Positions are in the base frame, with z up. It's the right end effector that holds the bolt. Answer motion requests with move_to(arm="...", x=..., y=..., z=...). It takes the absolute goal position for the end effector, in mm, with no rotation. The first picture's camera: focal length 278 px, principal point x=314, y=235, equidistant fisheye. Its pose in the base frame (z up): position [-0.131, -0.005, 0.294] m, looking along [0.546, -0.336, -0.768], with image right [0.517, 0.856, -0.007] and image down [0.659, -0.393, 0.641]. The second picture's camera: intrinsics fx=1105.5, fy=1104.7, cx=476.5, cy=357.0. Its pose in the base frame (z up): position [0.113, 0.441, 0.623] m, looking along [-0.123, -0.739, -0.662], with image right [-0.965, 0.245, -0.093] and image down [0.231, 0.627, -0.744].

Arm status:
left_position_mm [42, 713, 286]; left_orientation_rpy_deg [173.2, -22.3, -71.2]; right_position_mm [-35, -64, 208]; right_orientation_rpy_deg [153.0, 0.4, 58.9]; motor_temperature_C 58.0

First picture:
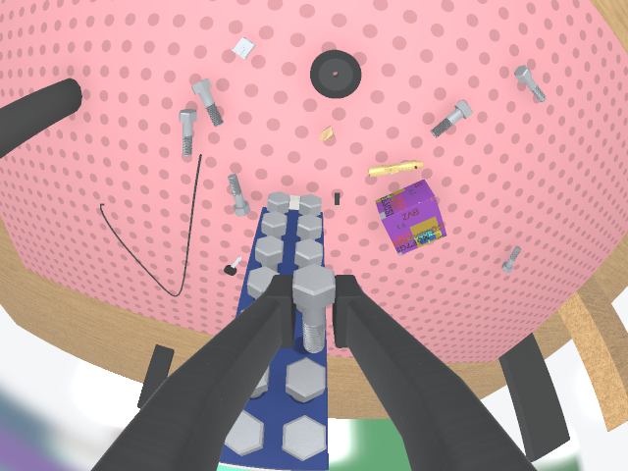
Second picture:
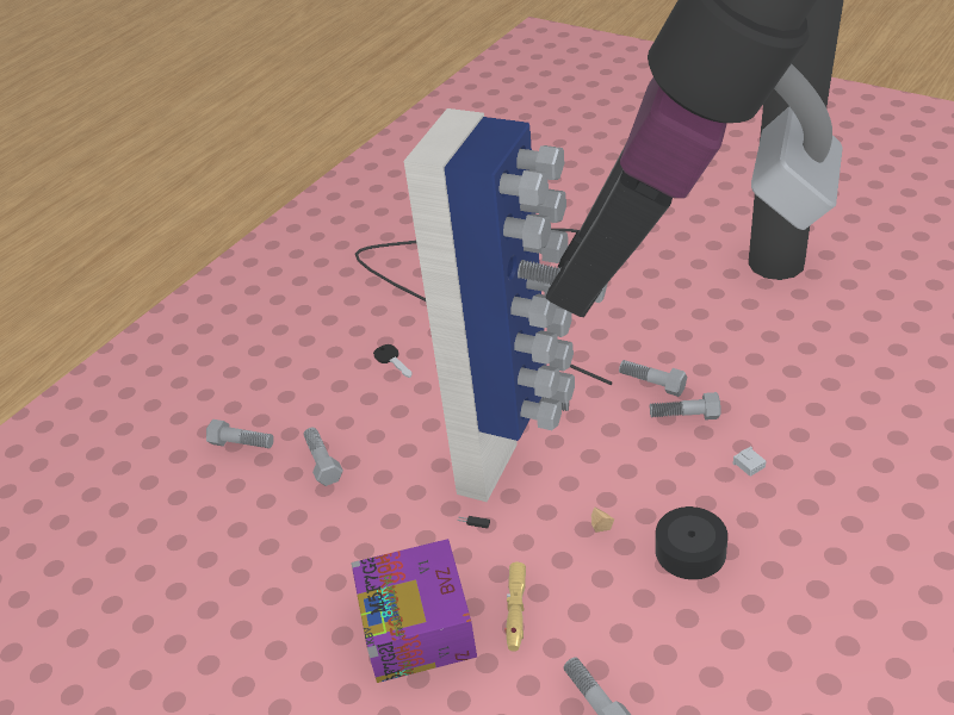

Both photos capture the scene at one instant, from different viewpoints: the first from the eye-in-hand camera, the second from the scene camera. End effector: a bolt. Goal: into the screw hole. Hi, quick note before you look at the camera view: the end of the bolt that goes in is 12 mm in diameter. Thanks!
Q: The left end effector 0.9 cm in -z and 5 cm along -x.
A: move_to(arm="left", x=-8, y=713, z=277)
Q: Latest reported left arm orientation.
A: [173.2, -22.3, -71.2]
